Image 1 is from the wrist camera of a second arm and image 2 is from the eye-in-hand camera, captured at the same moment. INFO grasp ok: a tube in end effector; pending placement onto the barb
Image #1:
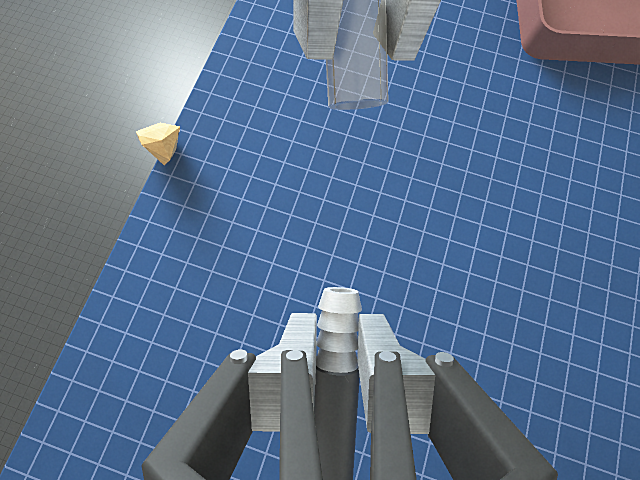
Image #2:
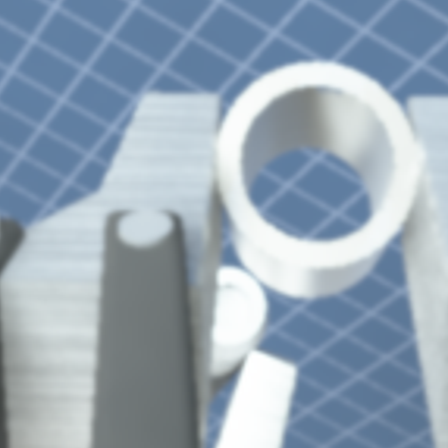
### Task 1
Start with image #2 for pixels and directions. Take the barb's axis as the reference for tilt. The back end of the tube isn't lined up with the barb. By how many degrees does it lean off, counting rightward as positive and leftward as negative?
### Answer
-9°
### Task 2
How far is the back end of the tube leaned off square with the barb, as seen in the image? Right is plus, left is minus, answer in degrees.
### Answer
-9°
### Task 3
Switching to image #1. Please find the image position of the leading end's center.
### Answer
(358, 105)
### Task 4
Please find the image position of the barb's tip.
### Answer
(341, 290)
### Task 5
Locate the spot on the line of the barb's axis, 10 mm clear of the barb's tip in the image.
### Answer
(342, 262)
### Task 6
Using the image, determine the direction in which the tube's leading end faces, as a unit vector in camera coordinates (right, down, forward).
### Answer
[0.07, 0.98, 0.21]
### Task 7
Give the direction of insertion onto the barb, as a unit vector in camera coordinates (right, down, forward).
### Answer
[-0.06, 1.00, 0.06]
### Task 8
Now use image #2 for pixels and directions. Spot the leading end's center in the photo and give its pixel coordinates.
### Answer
(308, 211)
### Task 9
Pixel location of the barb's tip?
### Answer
(229, 305)
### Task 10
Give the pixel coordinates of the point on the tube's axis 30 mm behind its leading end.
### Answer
(316, 165)
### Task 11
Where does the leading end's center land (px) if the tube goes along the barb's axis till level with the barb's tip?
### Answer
(240, 308)
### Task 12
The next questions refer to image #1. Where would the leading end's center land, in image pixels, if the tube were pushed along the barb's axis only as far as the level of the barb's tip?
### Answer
(346, 290)
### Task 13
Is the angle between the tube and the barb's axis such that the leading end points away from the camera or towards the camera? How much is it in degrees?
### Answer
Away, 9 degrees
